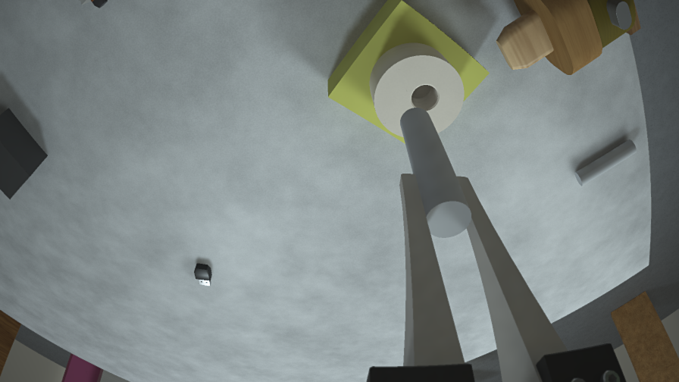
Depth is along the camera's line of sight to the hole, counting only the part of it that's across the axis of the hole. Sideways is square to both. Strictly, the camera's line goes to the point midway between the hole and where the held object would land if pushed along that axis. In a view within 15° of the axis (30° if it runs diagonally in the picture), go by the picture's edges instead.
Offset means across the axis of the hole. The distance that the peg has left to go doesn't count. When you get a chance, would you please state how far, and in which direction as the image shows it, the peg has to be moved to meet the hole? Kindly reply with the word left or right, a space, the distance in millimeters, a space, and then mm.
right 9.1 mm
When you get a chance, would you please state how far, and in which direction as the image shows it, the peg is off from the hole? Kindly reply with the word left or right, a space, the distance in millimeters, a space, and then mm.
left 9.1 mm
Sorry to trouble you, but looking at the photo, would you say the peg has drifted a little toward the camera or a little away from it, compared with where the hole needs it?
toward
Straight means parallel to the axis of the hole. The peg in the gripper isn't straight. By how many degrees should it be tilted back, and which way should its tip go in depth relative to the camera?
6°, tip toward the camera
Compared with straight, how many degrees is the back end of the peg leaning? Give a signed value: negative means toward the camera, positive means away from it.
-6°
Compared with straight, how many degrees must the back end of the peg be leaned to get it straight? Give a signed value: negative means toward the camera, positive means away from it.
+6°
